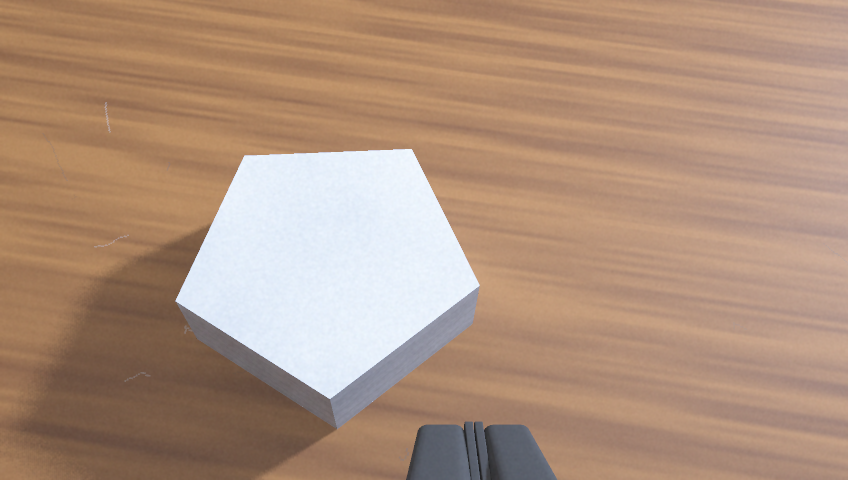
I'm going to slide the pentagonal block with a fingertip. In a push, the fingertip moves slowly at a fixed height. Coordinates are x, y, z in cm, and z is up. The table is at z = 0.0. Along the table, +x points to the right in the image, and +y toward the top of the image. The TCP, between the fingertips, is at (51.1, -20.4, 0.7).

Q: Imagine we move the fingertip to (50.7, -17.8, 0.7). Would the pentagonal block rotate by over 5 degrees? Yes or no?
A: Yes

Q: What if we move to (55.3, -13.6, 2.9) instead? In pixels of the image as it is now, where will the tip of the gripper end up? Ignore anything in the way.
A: (711, 22)

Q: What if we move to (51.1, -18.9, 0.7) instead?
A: (468, 362)
